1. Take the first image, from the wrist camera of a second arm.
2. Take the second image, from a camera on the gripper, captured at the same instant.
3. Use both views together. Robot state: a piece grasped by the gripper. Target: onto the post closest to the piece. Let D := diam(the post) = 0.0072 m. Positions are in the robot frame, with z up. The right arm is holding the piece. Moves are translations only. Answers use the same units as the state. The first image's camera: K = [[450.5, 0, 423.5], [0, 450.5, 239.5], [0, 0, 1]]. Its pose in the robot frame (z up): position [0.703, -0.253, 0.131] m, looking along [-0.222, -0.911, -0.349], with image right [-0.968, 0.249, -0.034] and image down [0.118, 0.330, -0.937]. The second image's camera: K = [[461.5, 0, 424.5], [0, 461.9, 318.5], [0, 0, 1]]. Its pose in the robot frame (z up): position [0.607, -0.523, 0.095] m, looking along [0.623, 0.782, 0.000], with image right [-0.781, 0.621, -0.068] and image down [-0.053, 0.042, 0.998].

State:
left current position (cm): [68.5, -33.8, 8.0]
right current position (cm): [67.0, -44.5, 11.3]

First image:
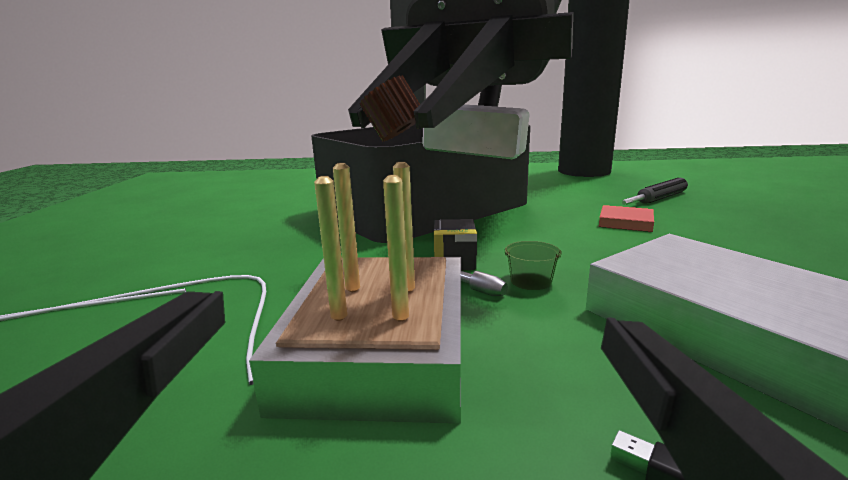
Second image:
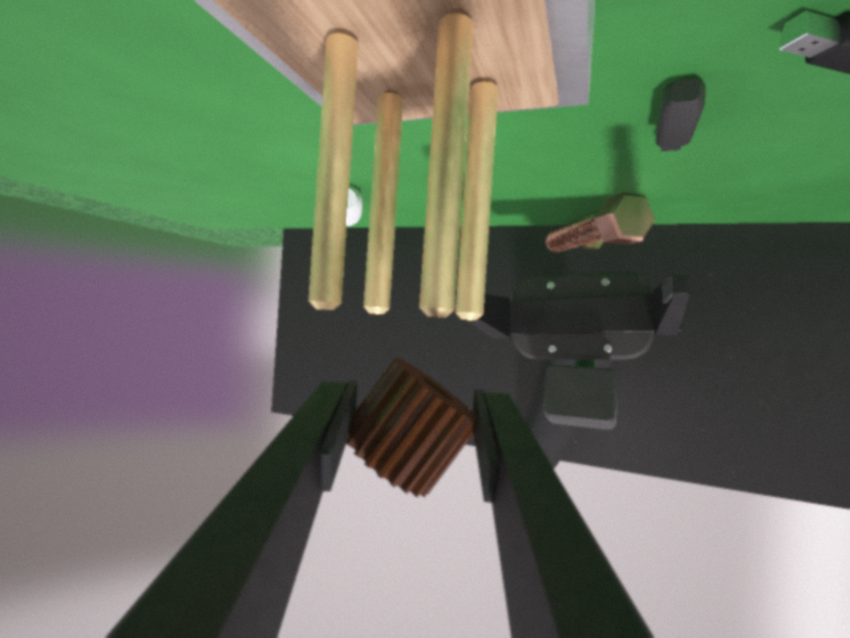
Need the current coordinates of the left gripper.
[68.5, -33.8, 8.0]
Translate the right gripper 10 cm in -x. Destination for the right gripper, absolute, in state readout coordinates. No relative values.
[57.0, -44.5, 11.3]
